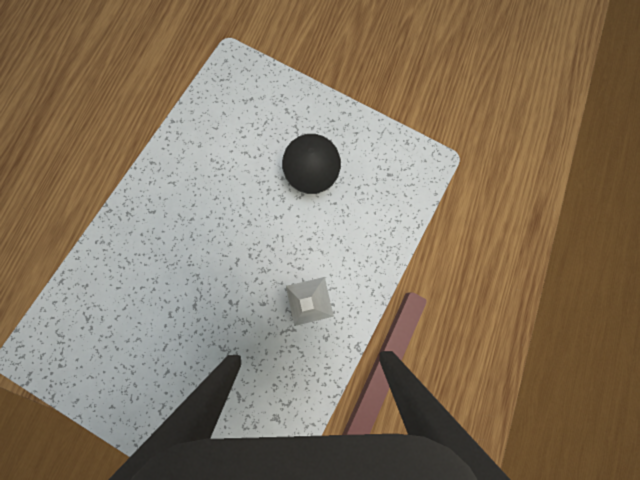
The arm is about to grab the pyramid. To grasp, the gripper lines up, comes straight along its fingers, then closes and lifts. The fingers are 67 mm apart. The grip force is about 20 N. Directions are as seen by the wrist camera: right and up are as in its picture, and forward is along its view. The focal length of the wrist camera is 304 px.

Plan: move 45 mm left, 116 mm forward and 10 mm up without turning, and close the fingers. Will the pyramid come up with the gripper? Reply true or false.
false

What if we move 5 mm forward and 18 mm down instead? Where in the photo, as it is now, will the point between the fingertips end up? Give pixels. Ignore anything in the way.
[310, 390]

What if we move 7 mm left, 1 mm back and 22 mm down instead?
[295, 405]

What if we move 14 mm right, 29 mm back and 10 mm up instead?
[344, 363]

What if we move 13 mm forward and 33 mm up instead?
[311, 287]

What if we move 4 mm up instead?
[310, 351]

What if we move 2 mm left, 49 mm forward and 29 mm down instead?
[310, 373]

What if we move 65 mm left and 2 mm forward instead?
[177, 357]

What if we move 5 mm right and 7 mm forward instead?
[320, 354]
